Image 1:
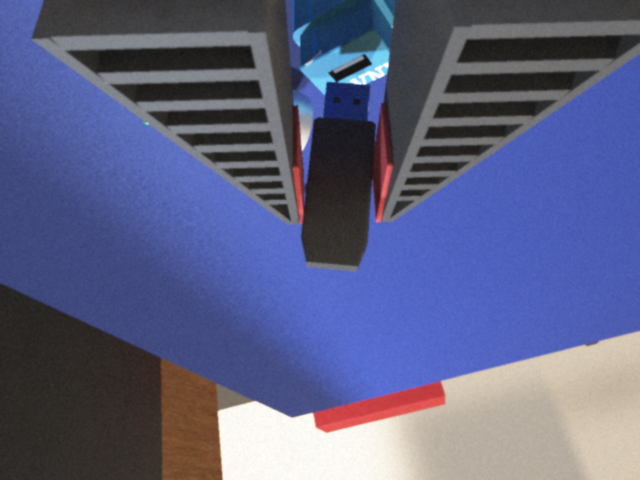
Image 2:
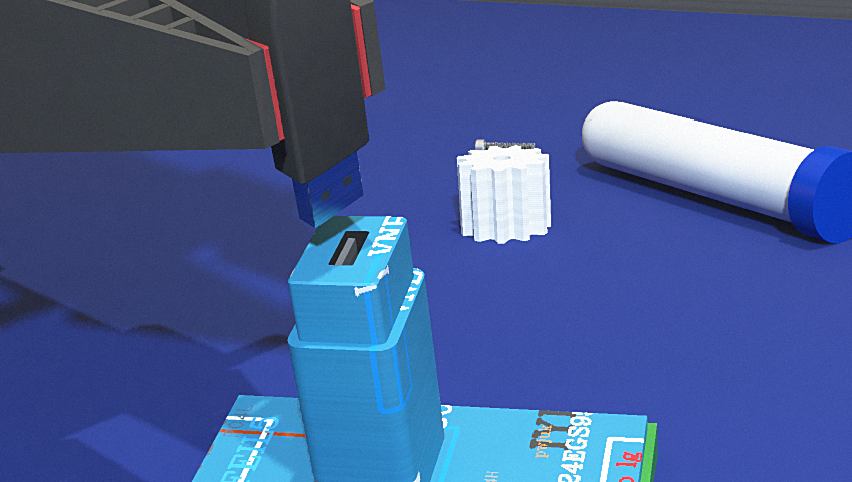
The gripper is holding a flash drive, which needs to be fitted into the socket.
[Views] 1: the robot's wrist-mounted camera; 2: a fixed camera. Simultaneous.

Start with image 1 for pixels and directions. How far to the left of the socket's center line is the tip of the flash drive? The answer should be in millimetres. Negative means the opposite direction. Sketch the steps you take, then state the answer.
Tip at [348, 87], socket at [350, 68]
Gap along the axis ≈ 8.6 mm
Pushed straight in, it lands at [346, 63]
Its miss has a component of 3.1 px left
Scale that way ≈ 3.53 px/mm
Offset = 3.1 / 3.53 = 0.9 mm
Final answer: 0.9
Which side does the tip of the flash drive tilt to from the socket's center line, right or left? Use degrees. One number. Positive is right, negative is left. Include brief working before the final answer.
Tip at [348, 87]
50 mm back along its center line: [332, 264]
If it were straight, that would be at [359, 255]
The difference has a component of 28.4 px left
At about 4.21 px/mm, that's 28.4 / 4.21 = 6.7 mm
Its tail end leans asin(6.7 / 50) = 8° that way, so its tip points right
Final answer: 8
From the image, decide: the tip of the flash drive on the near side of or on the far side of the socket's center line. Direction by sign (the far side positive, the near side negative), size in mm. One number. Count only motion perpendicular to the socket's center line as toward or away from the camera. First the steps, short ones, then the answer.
Image 1: tip at [348, 87], socket at [350, 68]
Image 2: tip at [331, 207], socket at [348, 247]
Let g be the gap along the axis, d the offset away from image 1's camera, and s the offset to the right in image 1
s ≈ -0.9 mm
In image 1 it looks 4.8 mm out along the axis: 0.71 g + 0.7 d = 4.8
In image 2 it looks 7.8 mm out along the axis: 0.87 g - 0.37 d + 0.34 s = 7.8
Solving: g = 8.5 mm, d = -1.8 mm
Final answer: -1.8
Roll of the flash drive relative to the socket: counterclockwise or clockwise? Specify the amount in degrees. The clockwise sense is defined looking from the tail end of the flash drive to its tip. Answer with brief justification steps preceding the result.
Across its tip, its midline runs from [326, 85] to [369, 88]
Matched to the socket, that would run from [329, 92] to [367, 81]
So it's rolled about 33° clockwise
Final answer: 33° clockwise
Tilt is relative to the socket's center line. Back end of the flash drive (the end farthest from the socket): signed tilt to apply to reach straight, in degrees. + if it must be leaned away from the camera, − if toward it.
-8°
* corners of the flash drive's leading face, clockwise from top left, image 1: [326, 80], [370, 84], [369, 93], [326, 90]
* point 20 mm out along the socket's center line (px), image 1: [353, 124]
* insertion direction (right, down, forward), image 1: [-0.03, -0.91, 0.42]
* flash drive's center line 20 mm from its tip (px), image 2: [316, 118]
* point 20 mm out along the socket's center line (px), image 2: [333, 151]
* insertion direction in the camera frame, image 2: [0.11, 0.86, 0.50]
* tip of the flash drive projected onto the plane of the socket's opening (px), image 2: [338, 247]
